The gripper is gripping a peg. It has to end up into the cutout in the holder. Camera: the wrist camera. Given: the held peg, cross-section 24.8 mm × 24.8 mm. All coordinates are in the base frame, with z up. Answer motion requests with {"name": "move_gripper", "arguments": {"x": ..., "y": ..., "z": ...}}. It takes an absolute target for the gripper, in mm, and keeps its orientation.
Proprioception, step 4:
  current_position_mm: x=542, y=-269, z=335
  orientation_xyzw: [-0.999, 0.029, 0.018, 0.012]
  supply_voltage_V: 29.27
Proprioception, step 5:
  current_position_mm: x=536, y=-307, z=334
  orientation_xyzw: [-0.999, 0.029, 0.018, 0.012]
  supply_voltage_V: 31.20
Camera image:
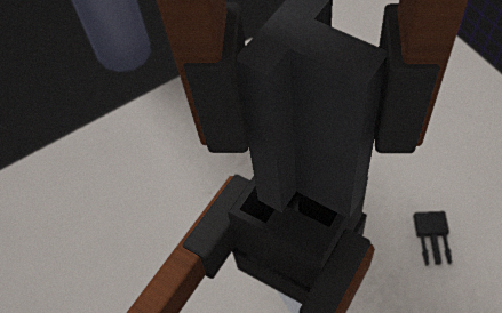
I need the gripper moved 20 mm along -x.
{"name": "move_gripper", "arguments": {"x": 516, "y": -307, "z": 334}}

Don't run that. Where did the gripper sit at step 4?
x=542, y=-269, z=335
